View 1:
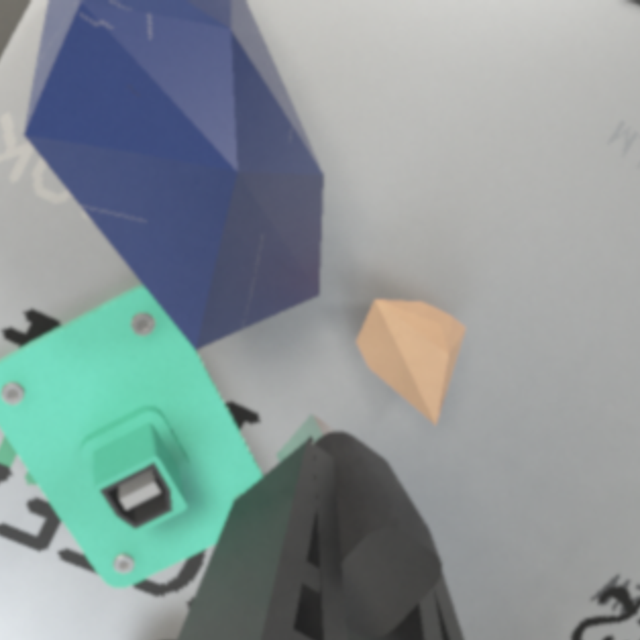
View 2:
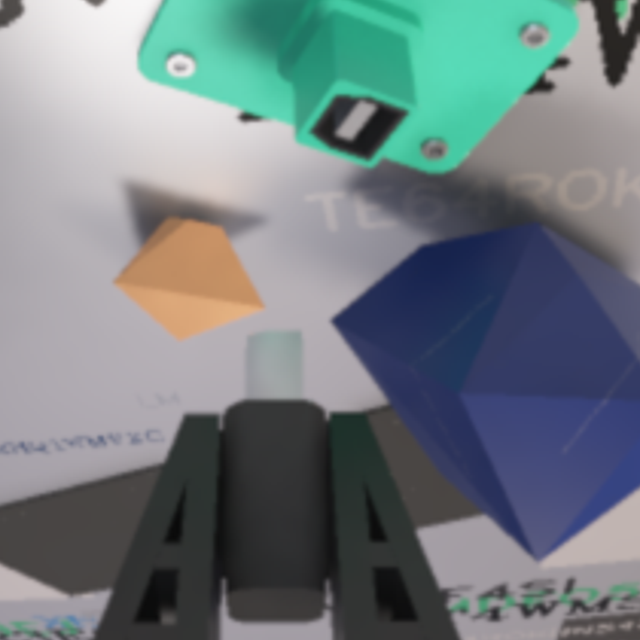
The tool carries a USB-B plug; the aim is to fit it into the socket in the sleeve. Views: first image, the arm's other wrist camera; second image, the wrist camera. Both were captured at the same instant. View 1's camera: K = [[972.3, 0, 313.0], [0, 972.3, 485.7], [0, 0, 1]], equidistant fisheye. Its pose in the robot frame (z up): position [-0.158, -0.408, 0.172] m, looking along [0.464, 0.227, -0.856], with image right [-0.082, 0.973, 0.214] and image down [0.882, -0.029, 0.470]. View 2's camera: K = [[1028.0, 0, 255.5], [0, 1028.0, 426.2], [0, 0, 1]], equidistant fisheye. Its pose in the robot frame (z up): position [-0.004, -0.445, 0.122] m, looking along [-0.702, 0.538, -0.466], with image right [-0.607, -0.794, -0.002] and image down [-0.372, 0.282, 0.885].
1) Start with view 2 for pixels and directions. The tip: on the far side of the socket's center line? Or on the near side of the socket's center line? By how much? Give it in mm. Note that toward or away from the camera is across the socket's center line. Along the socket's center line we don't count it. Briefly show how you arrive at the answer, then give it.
View 2: tip at (274, 345), socket at (356, 125)
View 1: tip at (312, 446), socket at (140, 498)
Let g be the gap along the axis, d the offset away from view 2's camera, and s the offset to the right in view 2
s ≈ -11.4 mm
In view 2 it looks 28.1 mm out along the axis: 0.71 g + 0.7 d + 0.04 s = 28.1
In view 1 it looks -4.4 mm out along the axis: 0.48 g - 0.67 d - 0.56 s = -4.4
Solving: g = 14.3 mm, d = 26.3 mm
Final answer: 26.3 mm to the far side
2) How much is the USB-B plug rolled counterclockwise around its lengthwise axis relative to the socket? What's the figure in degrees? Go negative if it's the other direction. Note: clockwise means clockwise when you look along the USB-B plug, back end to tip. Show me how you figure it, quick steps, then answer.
Across its tip, its midline runs from (246, 345) to (301, 345)
Matched to the socket, that would run from (249, 339) to (298, 351)
So it's rolled about 25° counterclockwise
Final answer: 25
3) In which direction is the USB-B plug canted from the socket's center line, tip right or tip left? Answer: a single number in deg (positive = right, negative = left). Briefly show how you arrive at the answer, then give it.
Tip at (274, 345)
30 mm back along its center line: (275, 558)
If it were straight, that would be at (275, 558)
The difference has a component of 0.0 px left
At about 8.34 px/mm, that's 0.0 / 8.34 = 0.0 mm
Its back end leans asin(0.0 / 30) = 0° that way
Final answer: 0
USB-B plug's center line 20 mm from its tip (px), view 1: (345, 514)
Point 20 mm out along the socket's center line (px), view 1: (149, 565)
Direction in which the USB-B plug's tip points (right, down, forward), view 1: [-0.21, -0.47, 0.86]
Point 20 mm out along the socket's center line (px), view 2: (366, 256)
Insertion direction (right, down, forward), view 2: [0.00, -0.88, 0.47]
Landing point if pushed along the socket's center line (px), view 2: (273, 259)
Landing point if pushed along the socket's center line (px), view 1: (292, 406)
